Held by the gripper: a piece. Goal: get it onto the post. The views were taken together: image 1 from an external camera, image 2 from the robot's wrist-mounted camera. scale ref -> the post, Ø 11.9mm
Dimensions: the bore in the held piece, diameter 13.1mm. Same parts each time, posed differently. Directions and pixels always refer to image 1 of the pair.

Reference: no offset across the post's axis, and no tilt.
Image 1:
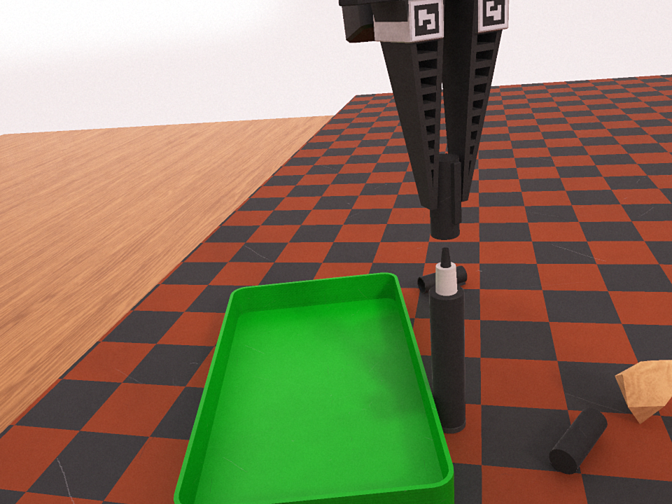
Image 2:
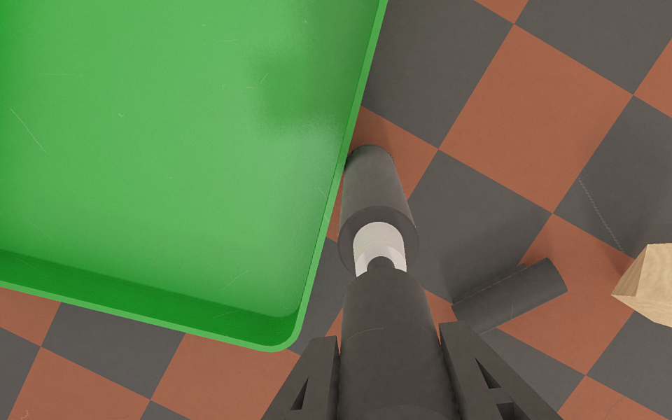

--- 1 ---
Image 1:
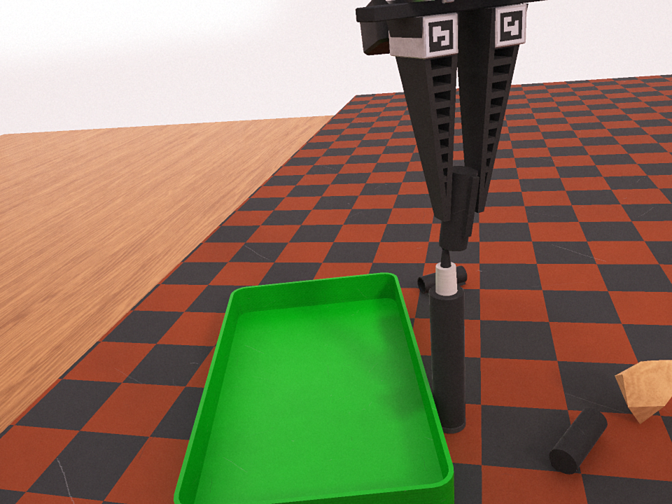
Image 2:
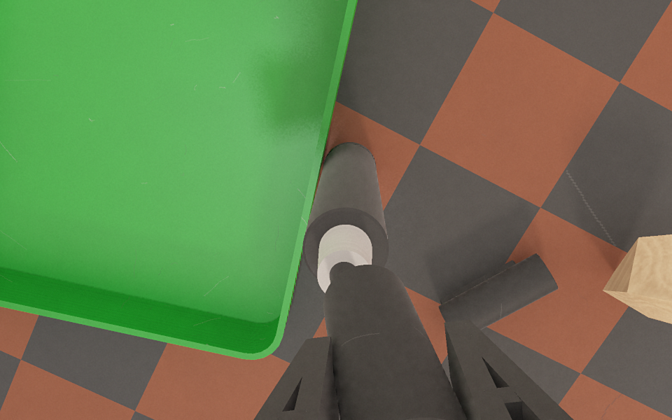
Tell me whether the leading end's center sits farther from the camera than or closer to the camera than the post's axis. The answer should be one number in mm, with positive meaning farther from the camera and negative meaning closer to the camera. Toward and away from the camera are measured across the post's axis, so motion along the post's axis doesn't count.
1
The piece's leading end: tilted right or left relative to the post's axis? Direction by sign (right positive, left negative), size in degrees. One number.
-8
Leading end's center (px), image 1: (452, 245)
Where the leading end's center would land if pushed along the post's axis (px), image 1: (452, 247)

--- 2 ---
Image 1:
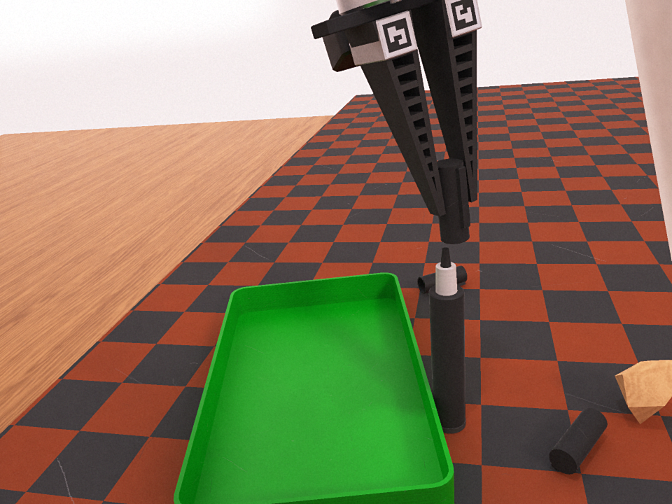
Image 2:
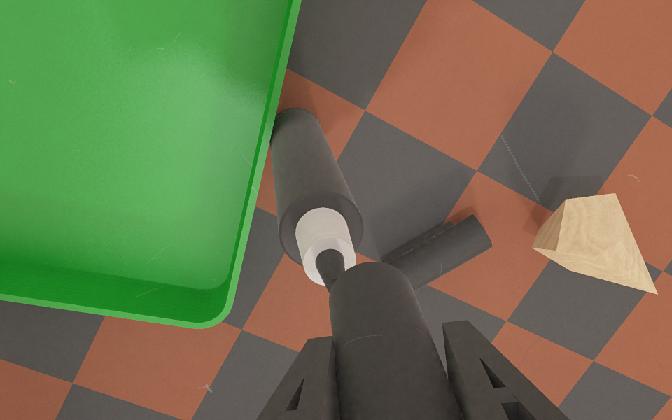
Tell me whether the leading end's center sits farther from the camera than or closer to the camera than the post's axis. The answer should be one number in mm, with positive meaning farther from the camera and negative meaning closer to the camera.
2
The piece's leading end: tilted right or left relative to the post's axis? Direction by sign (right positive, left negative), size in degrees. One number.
4
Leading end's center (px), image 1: (455, 238)
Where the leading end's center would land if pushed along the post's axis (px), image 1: (455, 246)

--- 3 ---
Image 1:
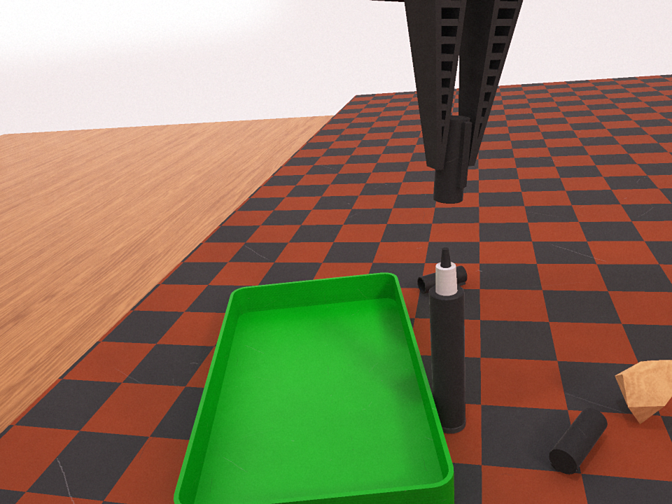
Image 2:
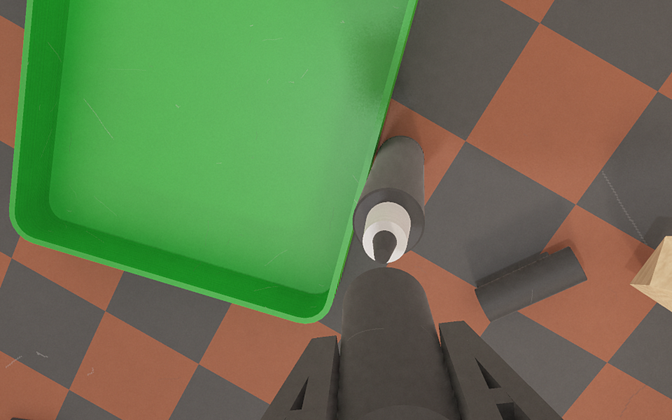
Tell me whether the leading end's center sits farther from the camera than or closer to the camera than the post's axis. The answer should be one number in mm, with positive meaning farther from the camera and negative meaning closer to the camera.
2
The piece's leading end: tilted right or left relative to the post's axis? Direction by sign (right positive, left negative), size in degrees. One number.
-5
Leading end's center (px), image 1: (447, 199)
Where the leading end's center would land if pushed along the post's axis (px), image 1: (448, 247)

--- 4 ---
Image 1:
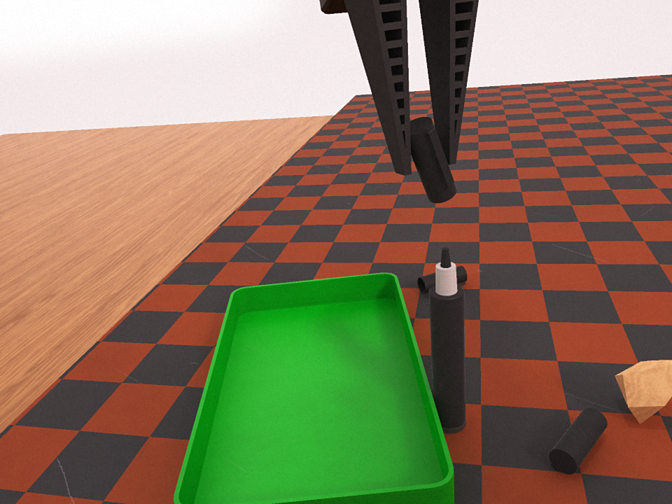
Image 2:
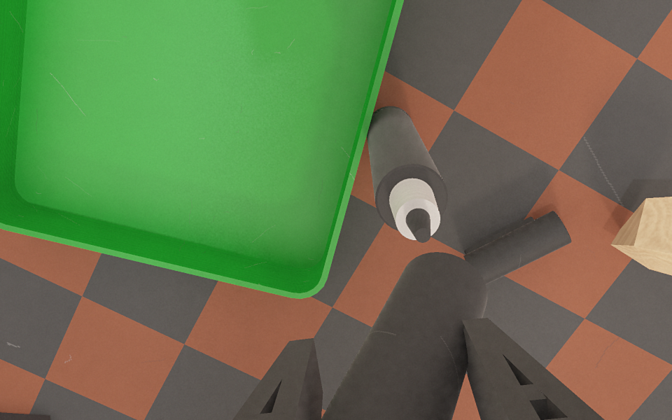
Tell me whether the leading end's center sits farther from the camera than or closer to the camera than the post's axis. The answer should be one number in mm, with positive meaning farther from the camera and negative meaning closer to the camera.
2
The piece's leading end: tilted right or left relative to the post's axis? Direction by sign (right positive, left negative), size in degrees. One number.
15
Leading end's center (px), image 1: (442, 194)
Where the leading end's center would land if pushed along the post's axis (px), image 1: (443, 247)
